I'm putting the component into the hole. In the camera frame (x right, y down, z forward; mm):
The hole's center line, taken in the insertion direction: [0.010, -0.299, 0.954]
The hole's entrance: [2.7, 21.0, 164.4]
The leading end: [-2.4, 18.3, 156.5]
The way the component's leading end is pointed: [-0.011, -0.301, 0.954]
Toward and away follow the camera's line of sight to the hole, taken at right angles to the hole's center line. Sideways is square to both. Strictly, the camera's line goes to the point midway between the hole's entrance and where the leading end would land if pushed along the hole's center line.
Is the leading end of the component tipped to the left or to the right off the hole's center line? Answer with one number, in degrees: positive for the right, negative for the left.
-1

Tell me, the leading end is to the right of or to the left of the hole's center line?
Left

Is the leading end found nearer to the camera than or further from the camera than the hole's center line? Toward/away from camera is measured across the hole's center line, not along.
Nearer

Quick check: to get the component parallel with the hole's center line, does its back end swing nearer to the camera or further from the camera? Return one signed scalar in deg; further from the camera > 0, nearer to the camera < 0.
0
